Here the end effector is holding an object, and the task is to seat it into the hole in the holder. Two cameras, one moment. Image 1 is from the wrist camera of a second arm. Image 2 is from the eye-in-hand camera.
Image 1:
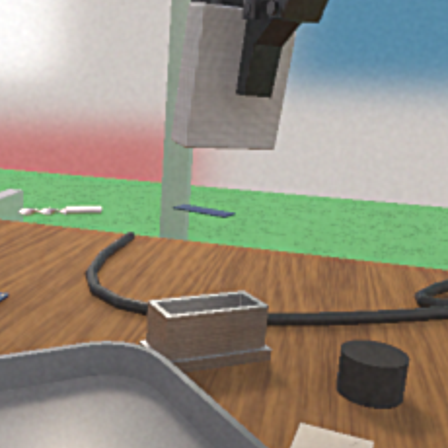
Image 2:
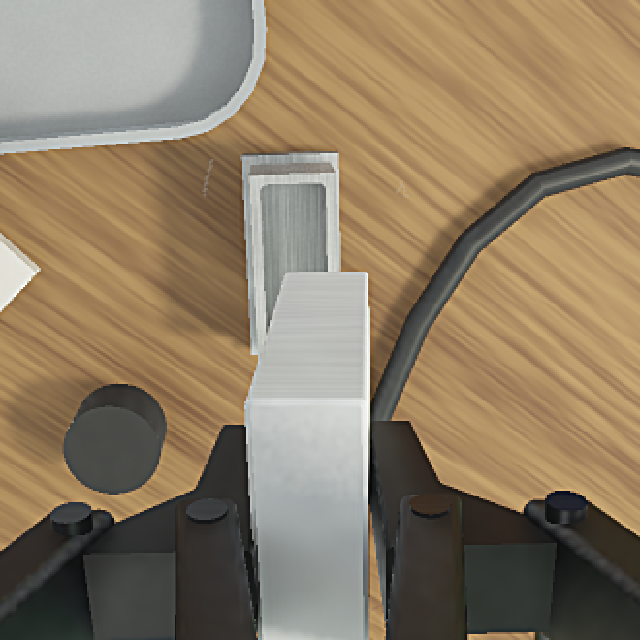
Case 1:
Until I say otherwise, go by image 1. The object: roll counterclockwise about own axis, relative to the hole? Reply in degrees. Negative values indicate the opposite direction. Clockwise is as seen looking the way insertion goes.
0
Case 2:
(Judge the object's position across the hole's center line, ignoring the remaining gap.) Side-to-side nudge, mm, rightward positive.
-1 mm
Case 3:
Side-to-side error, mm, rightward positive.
1 mm
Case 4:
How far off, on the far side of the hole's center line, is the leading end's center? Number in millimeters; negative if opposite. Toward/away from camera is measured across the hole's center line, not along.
+5
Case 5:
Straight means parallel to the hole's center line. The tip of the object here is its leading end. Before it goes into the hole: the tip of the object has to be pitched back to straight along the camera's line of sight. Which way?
Toward the lens
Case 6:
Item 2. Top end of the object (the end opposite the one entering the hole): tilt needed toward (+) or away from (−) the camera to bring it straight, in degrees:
-4°
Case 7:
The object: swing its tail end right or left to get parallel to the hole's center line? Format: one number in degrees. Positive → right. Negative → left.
-5
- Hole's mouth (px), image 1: x=208, y=303
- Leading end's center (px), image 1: x=222, y=145
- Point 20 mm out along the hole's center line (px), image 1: x=211, y=255
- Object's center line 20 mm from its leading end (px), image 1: x=231, y=92
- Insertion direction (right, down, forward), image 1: [-0.03, 0.97, 0.25]
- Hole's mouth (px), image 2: x=295, y=275
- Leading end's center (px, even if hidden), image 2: x=328, y=388
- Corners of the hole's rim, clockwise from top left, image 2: x=259, y=184, x=325, y=182, x=329, y=359, x=267, y=362
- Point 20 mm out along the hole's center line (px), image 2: x=298, y=298
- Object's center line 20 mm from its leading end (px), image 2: x=322, y=443
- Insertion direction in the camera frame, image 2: [-0.04, -0.33, 0.94]
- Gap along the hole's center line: 63 mm
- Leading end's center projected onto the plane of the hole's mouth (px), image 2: x=311, y=289
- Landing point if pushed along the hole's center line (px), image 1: x=211, y=299
